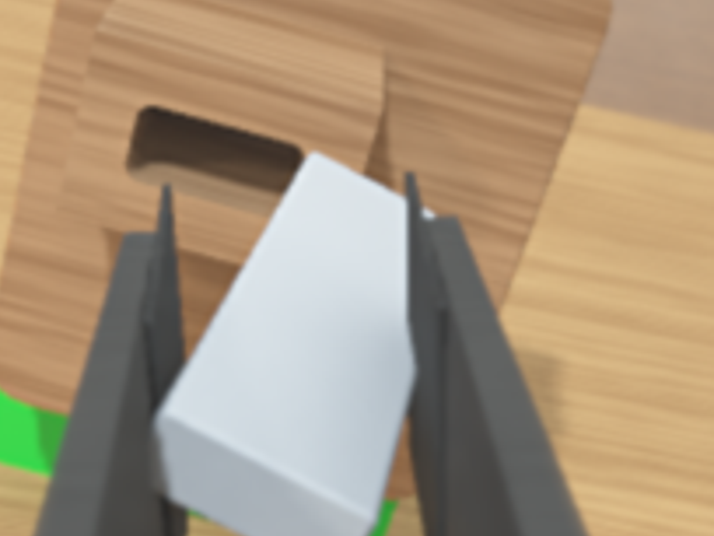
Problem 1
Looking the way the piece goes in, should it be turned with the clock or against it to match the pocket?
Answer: Against it
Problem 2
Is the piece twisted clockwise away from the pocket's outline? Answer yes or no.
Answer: Yes
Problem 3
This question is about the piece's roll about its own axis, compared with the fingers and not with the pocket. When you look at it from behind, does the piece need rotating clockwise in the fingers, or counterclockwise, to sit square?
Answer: counterclockwise
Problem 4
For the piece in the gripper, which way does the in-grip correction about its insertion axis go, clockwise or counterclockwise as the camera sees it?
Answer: counterclockwise
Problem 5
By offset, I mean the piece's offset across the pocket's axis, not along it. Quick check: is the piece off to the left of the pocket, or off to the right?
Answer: It's off to the right.
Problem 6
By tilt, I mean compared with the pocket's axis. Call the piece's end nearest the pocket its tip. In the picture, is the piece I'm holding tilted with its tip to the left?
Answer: No
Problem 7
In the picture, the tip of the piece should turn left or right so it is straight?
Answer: left
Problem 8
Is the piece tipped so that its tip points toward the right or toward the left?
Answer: Its tip points toward the right.
